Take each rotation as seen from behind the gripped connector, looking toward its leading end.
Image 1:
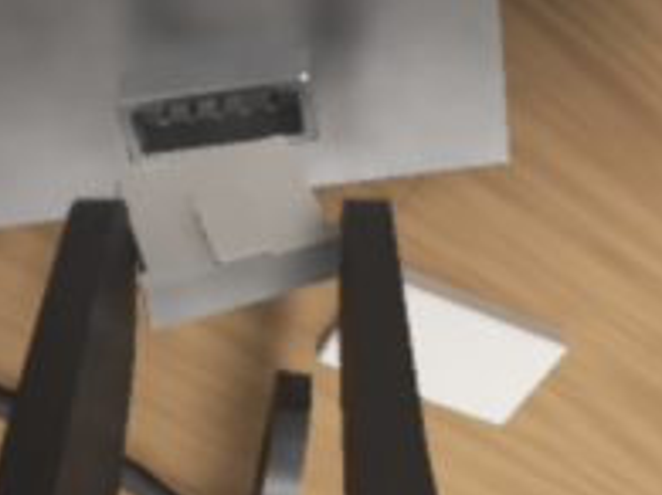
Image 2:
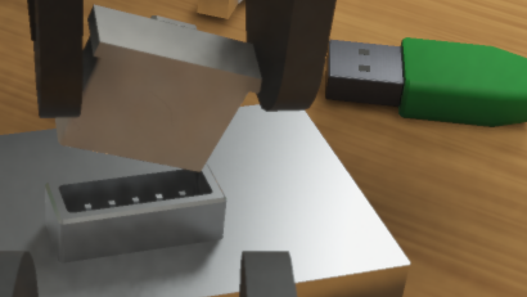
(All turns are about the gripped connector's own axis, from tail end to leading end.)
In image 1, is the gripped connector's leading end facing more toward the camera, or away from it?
away
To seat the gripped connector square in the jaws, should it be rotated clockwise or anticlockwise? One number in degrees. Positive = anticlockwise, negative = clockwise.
-2
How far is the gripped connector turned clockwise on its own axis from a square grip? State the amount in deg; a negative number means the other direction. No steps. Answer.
-2
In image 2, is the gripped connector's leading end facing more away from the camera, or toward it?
away
